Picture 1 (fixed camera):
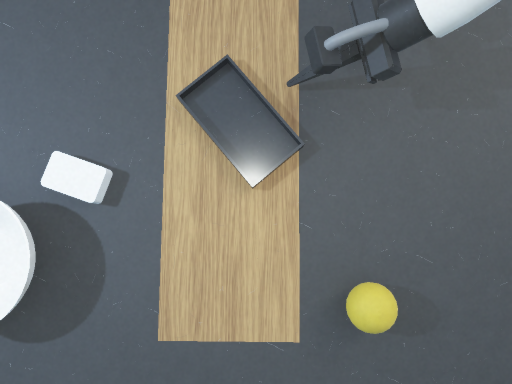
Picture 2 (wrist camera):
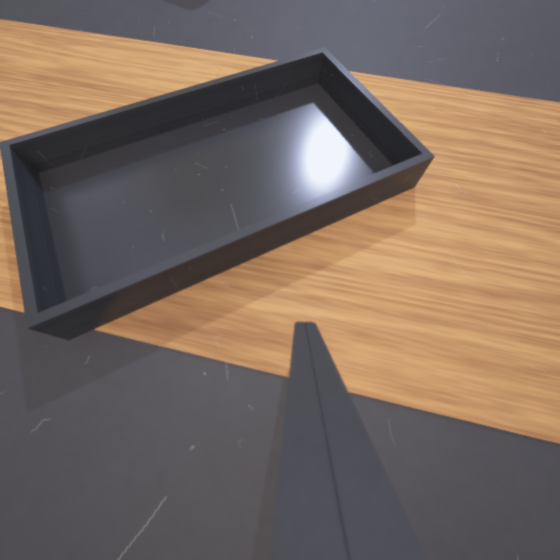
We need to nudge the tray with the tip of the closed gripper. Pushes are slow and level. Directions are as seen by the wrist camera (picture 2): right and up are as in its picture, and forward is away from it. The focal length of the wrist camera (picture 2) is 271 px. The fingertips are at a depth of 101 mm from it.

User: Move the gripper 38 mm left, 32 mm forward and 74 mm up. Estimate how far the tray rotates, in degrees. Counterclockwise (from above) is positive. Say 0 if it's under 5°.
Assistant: 0

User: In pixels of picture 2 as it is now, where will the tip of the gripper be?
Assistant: (222, 164)

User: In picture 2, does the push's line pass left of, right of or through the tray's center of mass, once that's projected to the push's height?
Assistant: Through it

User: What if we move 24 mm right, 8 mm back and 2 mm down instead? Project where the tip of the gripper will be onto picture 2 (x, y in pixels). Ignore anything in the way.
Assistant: (375, 334)
